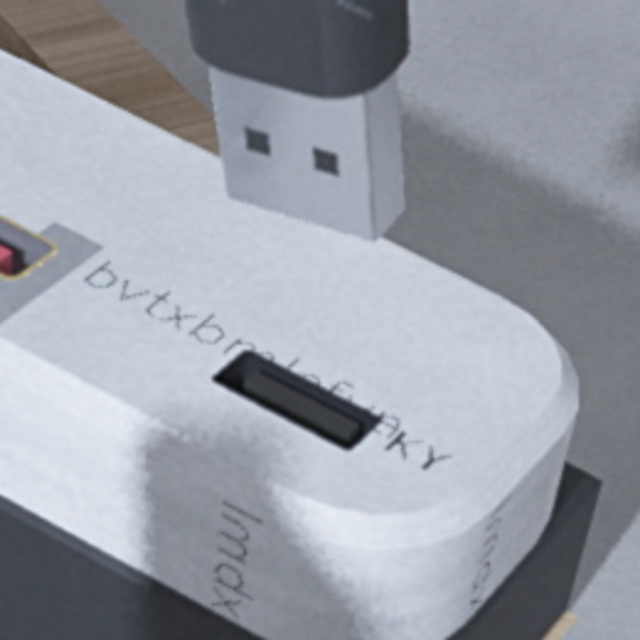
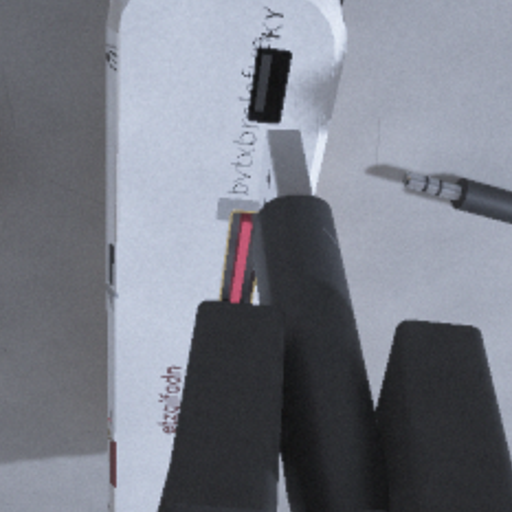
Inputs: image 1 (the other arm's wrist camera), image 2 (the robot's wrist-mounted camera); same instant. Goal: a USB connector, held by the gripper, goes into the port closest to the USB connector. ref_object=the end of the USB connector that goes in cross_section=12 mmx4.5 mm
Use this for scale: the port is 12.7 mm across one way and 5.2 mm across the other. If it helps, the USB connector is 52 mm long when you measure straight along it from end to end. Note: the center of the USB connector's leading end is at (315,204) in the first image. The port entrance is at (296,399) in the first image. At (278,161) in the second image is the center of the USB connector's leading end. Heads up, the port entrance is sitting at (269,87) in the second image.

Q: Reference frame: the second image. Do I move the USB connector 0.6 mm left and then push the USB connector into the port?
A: No. Swing the USB connector's rear end 5° left and 10° toward the camera, pivoting on its tip. Roll it 3° clockwise, as seen from its rear end. Then make that move, and slide it straight in.
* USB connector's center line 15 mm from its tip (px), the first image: (296,8)
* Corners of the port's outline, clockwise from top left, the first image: (207,379), (246,346), (386,418), (349,453)
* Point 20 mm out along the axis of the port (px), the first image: (327,174)
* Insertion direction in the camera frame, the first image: [-0.17, 0.65, 0.74]
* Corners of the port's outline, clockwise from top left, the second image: (257,46), (293,50), (280,125), (246,121)
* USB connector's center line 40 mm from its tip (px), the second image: (325,429)
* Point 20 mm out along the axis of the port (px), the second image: (273,169)
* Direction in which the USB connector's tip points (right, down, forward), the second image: [-0.16, -0.83, 0.54]
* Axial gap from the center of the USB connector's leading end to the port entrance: 17.8 mm
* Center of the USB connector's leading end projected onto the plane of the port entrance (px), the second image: (273,89)
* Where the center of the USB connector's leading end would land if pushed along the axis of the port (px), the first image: (289,402)
